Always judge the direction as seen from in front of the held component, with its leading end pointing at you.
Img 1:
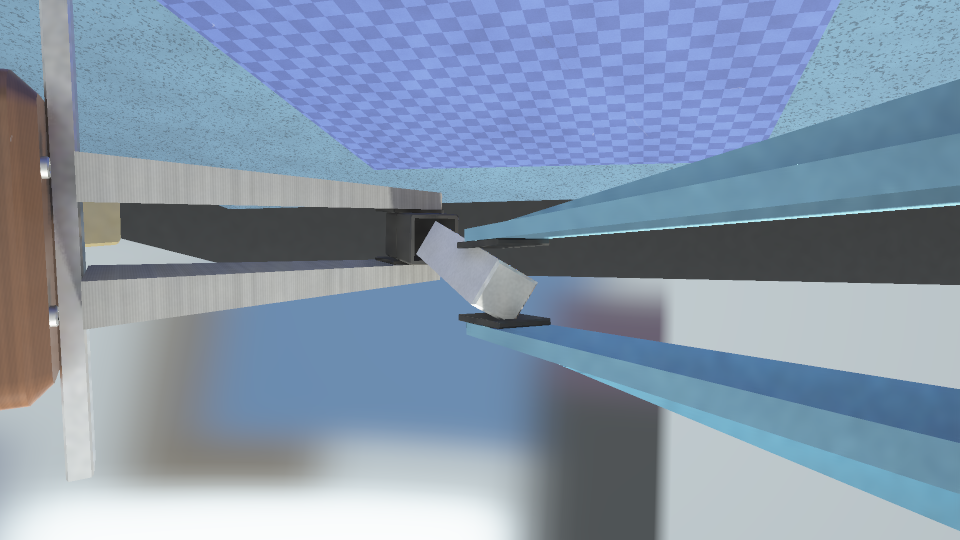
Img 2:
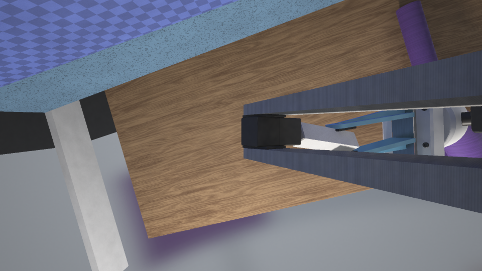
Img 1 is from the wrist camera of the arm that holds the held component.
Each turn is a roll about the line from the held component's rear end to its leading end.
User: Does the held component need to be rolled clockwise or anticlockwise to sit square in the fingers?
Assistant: Clockwise

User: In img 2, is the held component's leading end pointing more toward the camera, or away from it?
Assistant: Toward
